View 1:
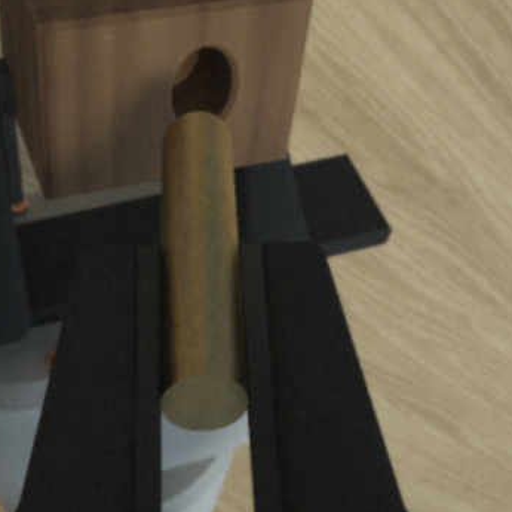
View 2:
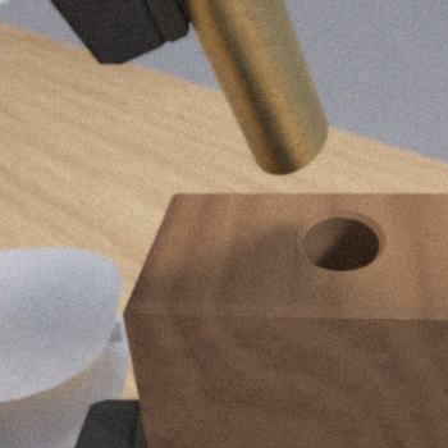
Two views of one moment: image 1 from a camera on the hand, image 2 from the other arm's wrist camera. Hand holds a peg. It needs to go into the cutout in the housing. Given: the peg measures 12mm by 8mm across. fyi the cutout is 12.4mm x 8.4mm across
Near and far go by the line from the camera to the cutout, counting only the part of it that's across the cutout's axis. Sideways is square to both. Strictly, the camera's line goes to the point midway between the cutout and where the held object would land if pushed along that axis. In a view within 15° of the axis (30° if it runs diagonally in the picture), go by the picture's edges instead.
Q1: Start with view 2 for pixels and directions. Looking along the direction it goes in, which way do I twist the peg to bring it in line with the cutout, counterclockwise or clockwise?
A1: Twist it 2° clockwise.
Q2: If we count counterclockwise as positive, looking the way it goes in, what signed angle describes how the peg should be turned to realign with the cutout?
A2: -2°
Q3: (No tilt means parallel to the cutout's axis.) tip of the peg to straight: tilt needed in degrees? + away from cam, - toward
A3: -13°
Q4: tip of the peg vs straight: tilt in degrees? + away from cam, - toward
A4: +13°
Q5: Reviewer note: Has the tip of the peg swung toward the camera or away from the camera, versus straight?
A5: The tip has swung 13° away from the camera.
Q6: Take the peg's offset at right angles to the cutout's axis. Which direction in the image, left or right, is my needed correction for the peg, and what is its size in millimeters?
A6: Right, 5.3 mm
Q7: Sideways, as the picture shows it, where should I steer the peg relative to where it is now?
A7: Further right
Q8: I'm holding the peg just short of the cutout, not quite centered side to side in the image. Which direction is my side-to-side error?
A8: Leftward.
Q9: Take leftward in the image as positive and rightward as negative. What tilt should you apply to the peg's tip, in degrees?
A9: 18°
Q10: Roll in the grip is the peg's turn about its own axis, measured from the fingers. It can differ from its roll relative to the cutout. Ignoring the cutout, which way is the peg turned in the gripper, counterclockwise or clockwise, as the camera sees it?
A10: It's turned clockwise in the gripper.
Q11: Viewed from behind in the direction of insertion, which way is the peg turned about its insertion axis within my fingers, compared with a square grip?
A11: Clockwise
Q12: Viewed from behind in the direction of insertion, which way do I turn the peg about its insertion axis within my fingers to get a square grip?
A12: Anticlockwise
